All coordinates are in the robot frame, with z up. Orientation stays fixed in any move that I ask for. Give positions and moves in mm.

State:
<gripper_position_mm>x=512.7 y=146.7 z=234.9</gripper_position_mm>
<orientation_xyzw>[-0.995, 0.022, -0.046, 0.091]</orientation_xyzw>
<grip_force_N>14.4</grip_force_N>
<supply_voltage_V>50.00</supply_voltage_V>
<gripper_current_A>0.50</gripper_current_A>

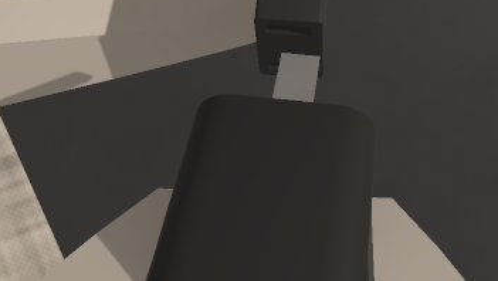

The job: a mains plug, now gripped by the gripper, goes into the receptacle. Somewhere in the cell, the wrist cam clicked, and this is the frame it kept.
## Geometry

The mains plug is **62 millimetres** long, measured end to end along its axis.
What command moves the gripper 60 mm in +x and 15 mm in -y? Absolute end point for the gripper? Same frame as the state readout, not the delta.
x=572.7 y=131.7 z=234.9
